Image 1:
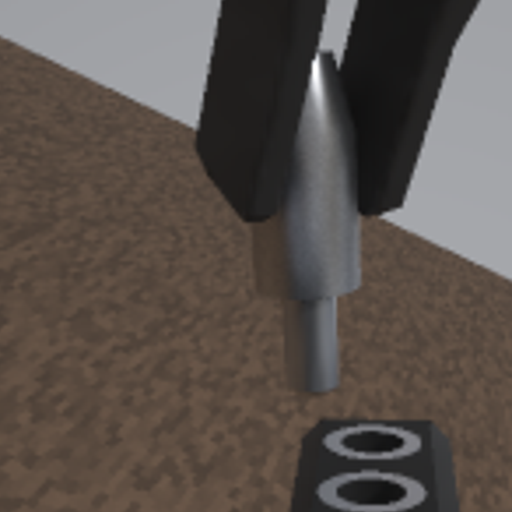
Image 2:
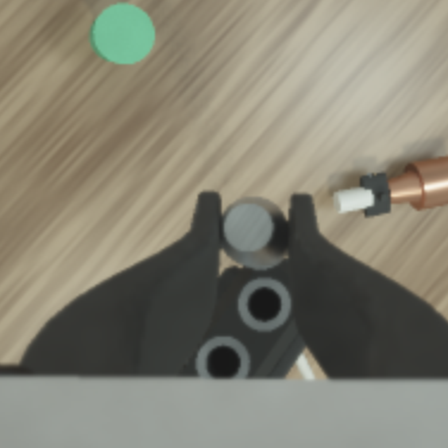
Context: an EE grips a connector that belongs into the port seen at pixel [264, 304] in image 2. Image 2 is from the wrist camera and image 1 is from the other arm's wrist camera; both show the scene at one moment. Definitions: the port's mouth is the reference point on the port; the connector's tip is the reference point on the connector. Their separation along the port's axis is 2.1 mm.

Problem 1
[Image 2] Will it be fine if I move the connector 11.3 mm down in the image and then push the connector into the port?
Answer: Not yet. Swing the connector's rear end 3 deg right, pivoting on its tip. Then make that move, and push it straight in.
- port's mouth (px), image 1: (372, 442)
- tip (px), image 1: (313, 391)
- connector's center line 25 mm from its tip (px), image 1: (300, 138)
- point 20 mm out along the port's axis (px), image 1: (376, 232)
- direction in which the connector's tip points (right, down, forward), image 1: [0.03, 0.90, 0.44]
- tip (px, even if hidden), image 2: (265, 241)
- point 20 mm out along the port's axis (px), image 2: (261, 306)
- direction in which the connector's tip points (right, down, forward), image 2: [0.04, 0.15, 0.99]
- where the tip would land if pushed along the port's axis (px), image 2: (265, 242)
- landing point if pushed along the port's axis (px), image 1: (313, 410)

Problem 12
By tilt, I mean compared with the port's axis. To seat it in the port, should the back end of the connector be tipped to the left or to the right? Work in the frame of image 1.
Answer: right

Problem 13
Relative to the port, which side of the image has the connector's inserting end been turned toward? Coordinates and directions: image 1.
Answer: Right
